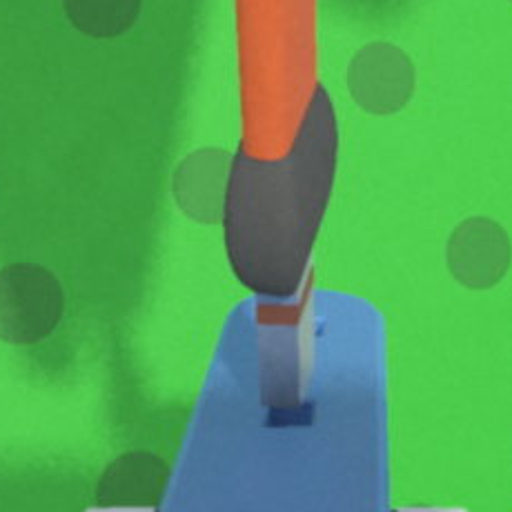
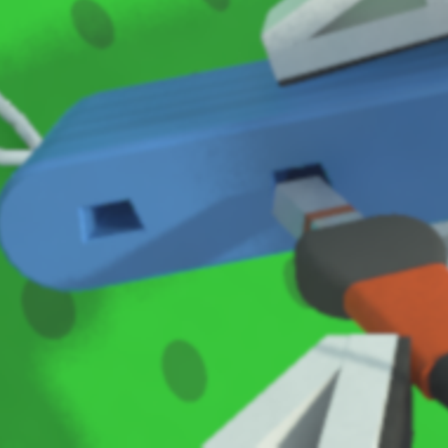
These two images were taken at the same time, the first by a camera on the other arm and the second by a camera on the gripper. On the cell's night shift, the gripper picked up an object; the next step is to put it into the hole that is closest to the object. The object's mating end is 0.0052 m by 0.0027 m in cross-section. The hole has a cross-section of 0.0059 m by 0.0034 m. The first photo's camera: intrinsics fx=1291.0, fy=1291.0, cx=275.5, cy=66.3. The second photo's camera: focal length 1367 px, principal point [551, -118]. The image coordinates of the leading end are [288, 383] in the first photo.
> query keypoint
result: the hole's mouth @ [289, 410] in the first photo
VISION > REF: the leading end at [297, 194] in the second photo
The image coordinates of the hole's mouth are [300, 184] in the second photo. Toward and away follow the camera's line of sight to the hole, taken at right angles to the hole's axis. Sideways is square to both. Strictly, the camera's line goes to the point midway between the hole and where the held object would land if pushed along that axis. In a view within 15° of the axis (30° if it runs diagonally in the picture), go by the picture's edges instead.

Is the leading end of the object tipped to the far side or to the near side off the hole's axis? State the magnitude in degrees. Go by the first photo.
29° to the far side
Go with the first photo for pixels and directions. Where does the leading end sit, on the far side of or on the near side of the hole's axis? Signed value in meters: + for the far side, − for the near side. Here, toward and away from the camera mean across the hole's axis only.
0.0000
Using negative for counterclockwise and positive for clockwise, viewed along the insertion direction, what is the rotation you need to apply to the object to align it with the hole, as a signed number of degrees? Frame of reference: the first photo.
-11°
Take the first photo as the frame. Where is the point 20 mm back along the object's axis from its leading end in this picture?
[282, 173]
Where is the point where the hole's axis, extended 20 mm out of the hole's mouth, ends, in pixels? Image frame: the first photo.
[291, 138]
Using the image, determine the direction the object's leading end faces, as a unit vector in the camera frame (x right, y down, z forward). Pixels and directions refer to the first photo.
[0.03, 0.81, 0.59]
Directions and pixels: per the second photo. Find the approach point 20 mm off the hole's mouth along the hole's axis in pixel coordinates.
[258, 293]
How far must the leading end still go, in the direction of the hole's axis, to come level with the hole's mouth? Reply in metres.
0.0020 m
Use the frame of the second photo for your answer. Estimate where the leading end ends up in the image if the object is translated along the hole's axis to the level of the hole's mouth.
[300, 184]
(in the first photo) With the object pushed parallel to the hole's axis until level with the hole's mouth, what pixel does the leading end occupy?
[288, 410]
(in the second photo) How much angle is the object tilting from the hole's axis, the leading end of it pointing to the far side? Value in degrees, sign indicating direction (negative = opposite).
17
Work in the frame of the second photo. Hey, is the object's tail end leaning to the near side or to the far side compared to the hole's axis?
Near side
